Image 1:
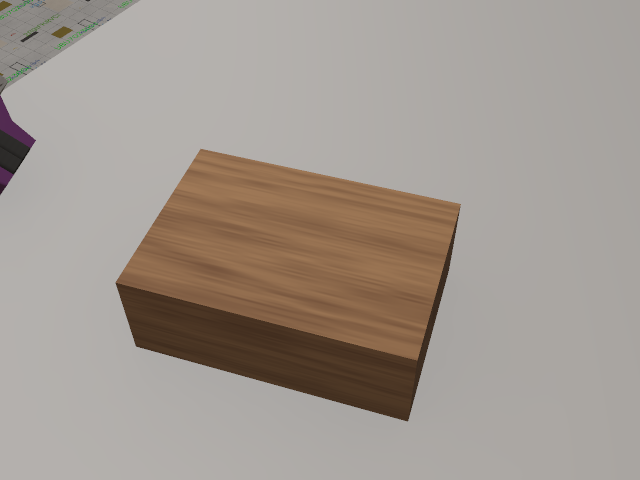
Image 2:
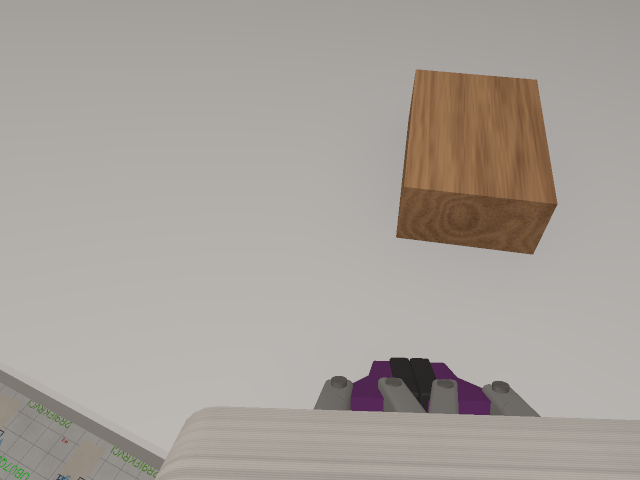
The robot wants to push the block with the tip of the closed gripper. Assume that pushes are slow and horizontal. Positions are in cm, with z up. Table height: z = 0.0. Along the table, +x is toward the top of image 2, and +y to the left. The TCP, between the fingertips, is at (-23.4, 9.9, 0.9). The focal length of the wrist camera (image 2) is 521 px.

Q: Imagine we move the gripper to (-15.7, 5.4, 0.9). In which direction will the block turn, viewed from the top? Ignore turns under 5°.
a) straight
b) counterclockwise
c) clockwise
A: b

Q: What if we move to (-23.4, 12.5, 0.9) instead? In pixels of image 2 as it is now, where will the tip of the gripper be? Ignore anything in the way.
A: (325, 378)

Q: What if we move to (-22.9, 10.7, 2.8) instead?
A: (385, 335)

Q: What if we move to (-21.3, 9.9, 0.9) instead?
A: (401, 321)

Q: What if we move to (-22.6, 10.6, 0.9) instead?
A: (383, 357)
